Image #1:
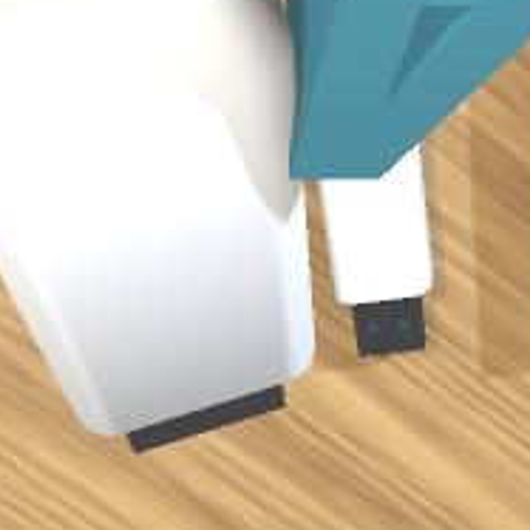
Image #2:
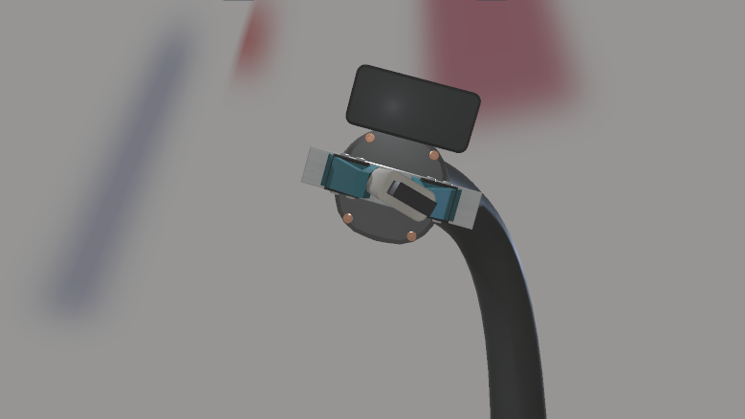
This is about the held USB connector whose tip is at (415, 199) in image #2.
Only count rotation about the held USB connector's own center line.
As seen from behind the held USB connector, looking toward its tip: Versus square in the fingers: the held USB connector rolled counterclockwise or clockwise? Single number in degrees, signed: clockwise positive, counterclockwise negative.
-15
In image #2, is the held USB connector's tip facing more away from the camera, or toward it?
toward
